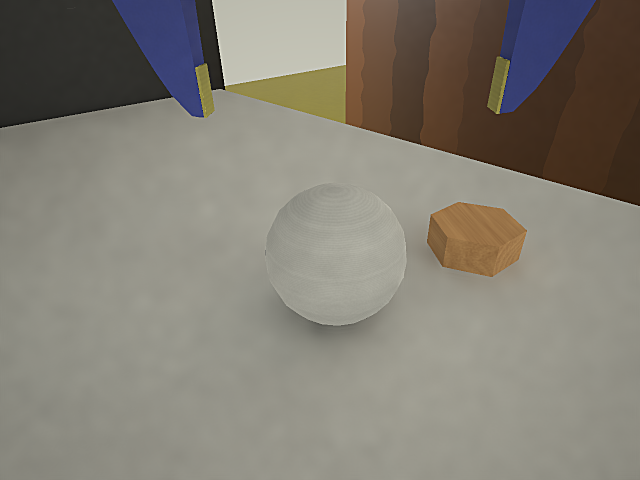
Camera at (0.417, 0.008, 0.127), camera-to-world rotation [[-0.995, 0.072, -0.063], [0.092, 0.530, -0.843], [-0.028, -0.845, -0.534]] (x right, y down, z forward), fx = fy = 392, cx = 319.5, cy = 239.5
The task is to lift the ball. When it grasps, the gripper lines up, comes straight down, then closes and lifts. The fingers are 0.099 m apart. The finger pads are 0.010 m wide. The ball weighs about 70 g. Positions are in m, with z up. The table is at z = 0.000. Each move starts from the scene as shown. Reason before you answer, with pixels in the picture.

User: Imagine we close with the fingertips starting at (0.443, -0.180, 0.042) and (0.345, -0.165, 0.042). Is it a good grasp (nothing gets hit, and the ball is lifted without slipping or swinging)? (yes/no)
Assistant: Open fingertips: (240, 189) and (435, 188)
Their height above the table: 0.042 m
Way in: clear.
Between the pads: nothing. They close 0.008 m to the side of it.
Answer: no

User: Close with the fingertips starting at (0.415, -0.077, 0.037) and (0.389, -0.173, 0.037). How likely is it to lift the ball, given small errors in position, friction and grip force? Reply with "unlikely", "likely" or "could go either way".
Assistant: Open fingertips: (311, 340) and (346, 198)
Their height above the table: 0.037 m
Way in: clear.
The fingers overlap it by 0.024 m from their tips.
Width at the pads: 0.058 m
Once gripped, the pads press on it about 10° from head-on.
Weight: about 70 g
Center of mass: (335, 253), 0.000 m horizontally from the middle of where it's gripped
The pads can hold that.
Answer: likely

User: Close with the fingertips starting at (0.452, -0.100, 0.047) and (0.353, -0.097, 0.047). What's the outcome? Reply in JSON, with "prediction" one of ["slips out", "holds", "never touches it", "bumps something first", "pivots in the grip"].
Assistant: Open fingertips: (193, 279) and (482, 260)
Their height above the table: 0.047 m
Way in: clear.
Between the pads: nothing. They close 0.004 m to the side of it.
Answer: {"prediction": "never touches it"}

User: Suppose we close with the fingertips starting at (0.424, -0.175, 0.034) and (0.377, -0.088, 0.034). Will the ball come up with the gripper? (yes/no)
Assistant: Open fingertips: (279, 205) and (418, 313)
Their height above the table: 0.034 m
Way in: clear.
The fingers overlap it by 0.027 m from their tips.
Width at the pads: 0.059 m
Once gripped, the pads press on it about 10° from head-on.
Weight: about 70 g
Center of mass: (335, 253), 0.001 m horizontally from the middle of where it's gripped
The pads can hold that.
Answer: yes

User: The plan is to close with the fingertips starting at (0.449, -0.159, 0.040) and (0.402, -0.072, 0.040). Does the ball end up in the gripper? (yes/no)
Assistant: Open fingertips: (226, 212) and (355, 341)
Their height above the table: 0.040 m
Way in: clear.
The fingers overlap it by 0.007 m from their tips.
They meet a corner or a slope.
That's too steep for friction to hold.
Answer: no

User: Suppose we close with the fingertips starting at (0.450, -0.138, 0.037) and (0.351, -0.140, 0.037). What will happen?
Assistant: Open fingertips: (219, 241) and (442, 223)
Their height above the table: 0.037 m
Way in: clear.
The fingers overlap it by 0.023 m from their tips.
Width at the pads: 0.057 m
Once gripped, the pads press on it about 10° from head-on.
Weight: about 70 g
Center of mass: (335, 253), 0.006 m horizontally from the middle of where it's gripped
The pads can hold that.
Answer: It's held firmly, and lifts cleanly.
